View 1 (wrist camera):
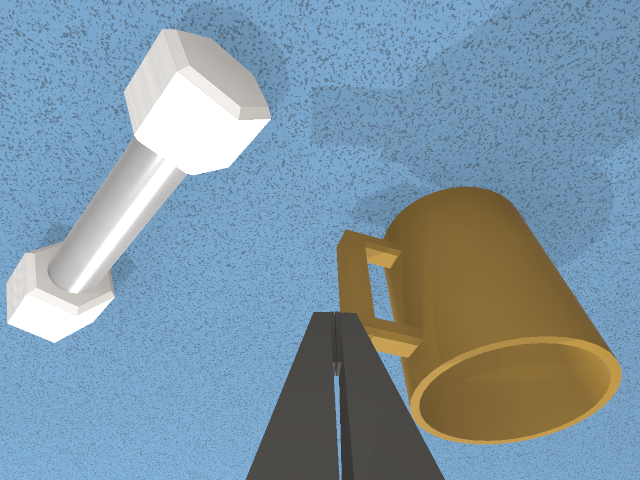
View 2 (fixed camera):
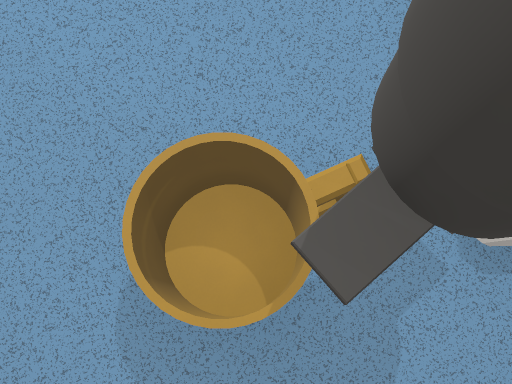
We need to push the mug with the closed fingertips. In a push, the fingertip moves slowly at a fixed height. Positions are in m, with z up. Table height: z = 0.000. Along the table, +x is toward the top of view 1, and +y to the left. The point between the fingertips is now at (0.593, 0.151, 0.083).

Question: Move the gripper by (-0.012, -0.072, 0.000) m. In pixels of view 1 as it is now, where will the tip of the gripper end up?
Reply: (543, 339)

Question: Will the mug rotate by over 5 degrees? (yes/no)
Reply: yes
